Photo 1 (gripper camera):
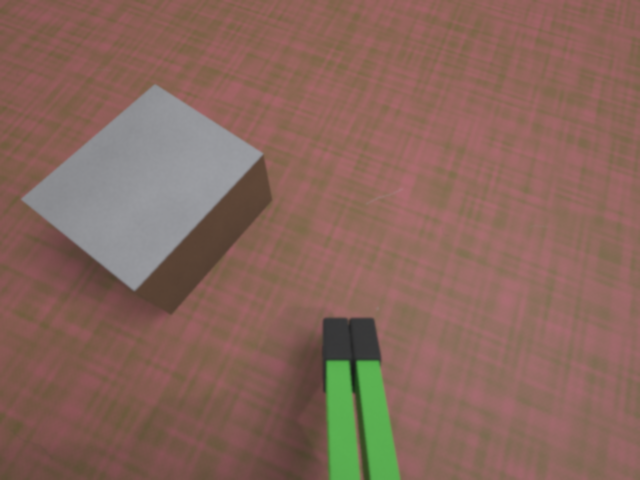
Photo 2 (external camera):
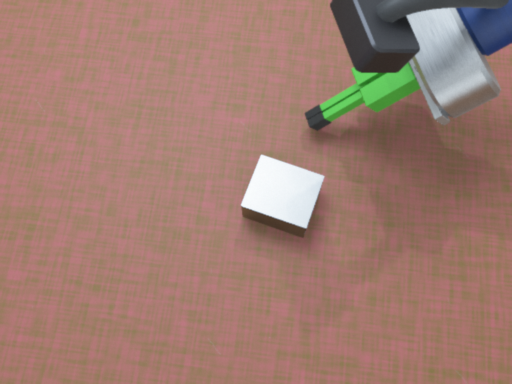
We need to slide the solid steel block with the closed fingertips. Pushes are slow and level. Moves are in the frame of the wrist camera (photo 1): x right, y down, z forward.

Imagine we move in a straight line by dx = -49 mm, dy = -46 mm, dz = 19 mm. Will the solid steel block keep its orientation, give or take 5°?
No

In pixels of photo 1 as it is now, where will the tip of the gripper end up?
[199, 185]
